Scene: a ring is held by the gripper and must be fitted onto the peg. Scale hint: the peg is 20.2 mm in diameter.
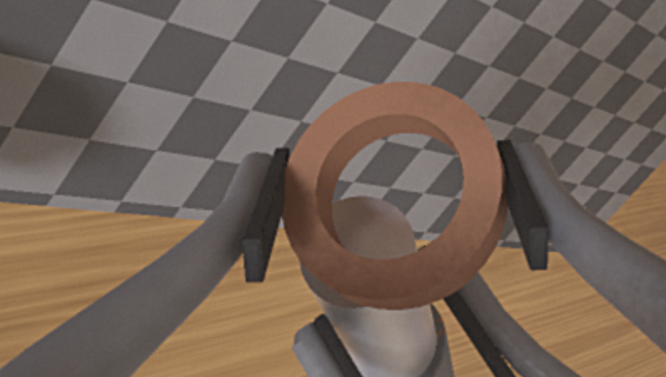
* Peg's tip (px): [357, 249]
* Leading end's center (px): [401, 199]
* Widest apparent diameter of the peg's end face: 119 px
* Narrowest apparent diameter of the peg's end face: 109 px
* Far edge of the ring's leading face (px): [370, 110]
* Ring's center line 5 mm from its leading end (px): [393, 189]
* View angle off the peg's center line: 23°
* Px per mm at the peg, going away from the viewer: 5.4
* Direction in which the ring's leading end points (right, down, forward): [0.22, 0.46, 0.86]
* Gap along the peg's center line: 14 mm
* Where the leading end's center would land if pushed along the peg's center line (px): [409, 233]
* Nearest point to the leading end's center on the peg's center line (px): [344, 217]

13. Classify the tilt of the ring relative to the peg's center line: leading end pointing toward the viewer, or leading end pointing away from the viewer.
Away

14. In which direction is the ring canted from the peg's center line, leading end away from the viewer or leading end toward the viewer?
Away

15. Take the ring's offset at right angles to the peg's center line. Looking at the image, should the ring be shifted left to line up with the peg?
Yes

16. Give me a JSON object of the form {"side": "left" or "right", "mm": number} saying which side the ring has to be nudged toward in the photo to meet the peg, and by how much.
{"side": "left", "mm": 9}

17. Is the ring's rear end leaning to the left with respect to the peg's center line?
Yes

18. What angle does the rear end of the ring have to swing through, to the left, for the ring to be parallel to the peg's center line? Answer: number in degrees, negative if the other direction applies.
-10
